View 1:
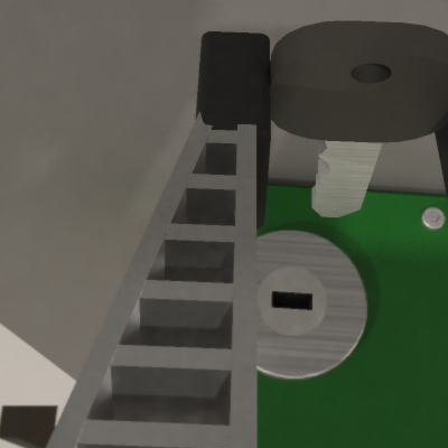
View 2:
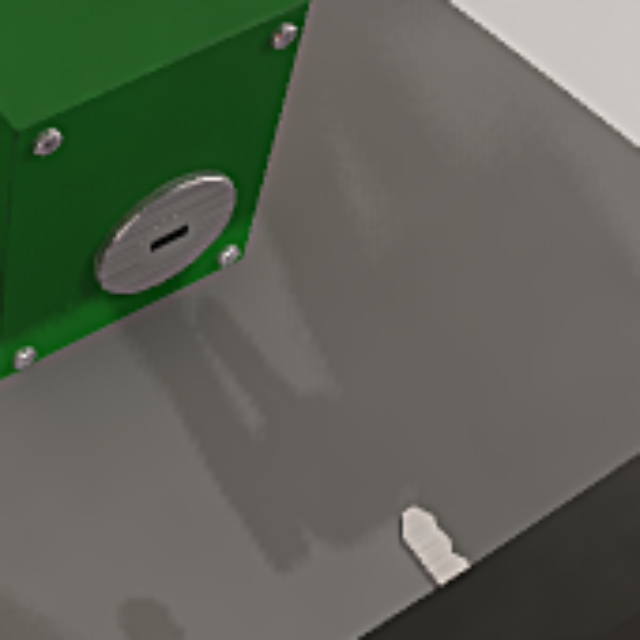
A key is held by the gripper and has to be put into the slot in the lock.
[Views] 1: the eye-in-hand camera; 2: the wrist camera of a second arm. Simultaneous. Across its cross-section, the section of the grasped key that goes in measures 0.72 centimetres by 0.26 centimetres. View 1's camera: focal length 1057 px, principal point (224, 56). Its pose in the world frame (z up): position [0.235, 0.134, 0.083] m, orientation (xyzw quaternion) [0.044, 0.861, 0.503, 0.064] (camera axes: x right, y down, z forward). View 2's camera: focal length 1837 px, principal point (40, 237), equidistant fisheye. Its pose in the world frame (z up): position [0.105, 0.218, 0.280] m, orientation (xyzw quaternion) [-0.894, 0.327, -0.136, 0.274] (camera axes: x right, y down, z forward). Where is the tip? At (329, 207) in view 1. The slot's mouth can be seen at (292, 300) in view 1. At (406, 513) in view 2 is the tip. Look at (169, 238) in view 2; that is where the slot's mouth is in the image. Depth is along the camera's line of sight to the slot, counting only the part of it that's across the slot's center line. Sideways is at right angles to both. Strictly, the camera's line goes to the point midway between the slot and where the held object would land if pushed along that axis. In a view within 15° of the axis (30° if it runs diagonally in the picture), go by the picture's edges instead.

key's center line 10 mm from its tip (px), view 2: (445, 562)
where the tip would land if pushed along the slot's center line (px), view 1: (292, 334)
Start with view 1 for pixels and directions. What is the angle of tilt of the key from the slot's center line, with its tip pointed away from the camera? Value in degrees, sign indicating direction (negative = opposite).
-1
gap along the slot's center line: 65 mm
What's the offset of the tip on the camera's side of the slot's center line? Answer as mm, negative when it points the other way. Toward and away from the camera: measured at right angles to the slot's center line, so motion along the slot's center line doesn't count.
6
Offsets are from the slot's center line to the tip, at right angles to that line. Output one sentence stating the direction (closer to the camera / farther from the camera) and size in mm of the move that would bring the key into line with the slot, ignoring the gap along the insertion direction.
Move it 6 mm farther from the camera.
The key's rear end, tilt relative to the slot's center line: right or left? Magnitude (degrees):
0°
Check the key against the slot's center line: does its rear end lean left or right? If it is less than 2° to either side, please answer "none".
none
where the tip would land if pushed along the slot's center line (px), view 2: (172, 216)
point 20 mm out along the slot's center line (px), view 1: (300, 267)
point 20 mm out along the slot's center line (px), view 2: (236, 323)
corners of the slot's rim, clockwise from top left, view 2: (151, 241), (188, 223), (186, 234), (149, 252)
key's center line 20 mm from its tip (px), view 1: (347, 141)
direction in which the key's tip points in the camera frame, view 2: [-0.53, -0.72, 0.45]
